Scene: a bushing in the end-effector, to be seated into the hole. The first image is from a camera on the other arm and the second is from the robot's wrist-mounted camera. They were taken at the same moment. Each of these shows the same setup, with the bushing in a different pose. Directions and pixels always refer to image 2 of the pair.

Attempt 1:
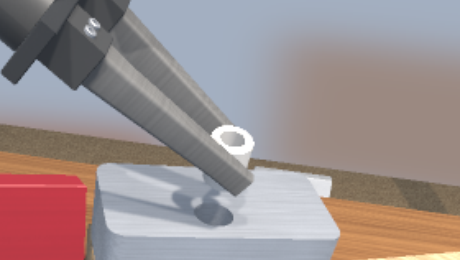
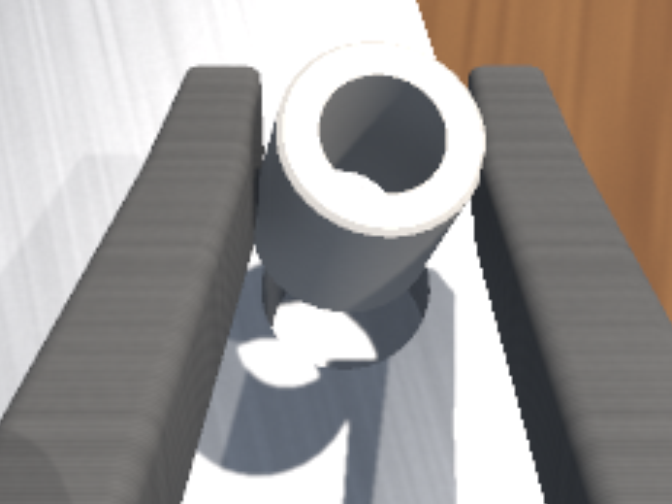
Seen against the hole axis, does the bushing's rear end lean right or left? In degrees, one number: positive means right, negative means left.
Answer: 10
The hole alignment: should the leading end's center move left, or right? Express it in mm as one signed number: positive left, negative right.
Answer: 0
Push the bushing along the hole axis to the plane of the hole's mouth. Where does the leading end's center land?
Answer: (345, 286)

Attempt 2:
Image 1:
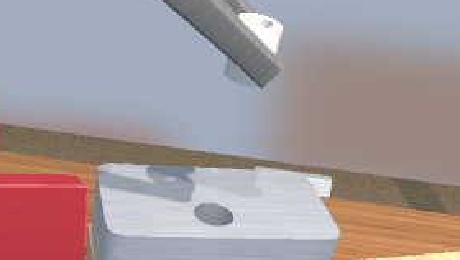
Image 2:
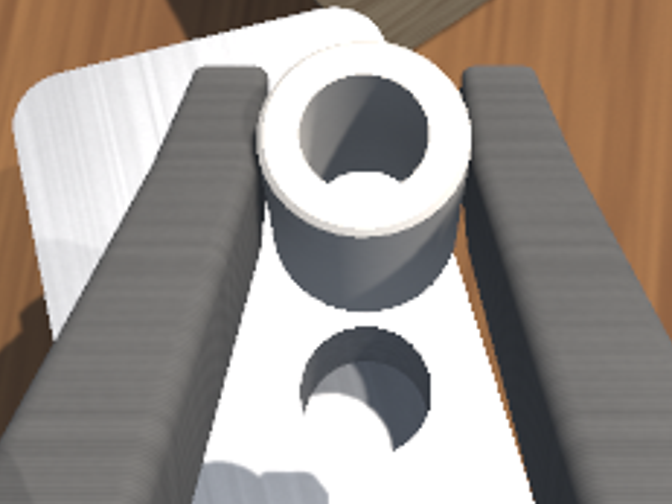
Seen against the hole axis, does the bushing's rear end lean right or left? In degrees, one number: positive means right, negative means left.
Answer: 0
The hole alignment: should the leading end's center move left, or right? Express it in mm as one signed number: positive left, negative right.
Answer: 0
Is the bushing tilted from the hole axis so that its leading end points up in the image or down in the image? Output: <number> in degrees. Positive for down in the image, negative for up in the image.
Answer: 0
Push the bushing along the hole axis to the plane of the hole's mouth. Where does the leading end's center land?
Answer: (366, 390)

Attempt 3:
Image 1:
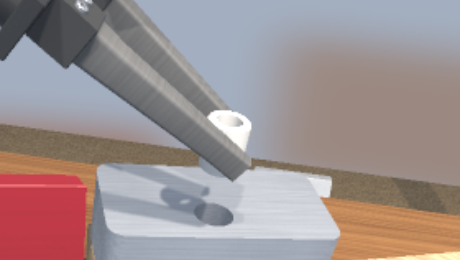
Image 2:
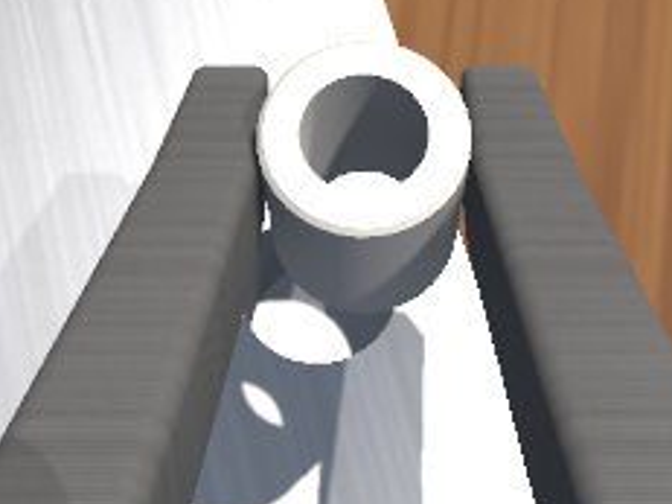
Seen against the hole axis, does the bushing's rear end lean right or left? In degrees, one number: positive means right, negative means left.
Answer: 0
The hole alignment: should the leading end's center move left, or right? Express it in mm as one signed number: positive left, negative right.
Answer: 5
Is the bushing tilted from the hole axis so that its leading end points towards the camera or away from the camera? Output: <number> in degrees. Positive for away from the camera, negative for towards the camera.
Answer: 0
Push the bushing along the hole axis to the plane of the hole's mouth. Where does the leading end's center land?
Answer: (365, 308)
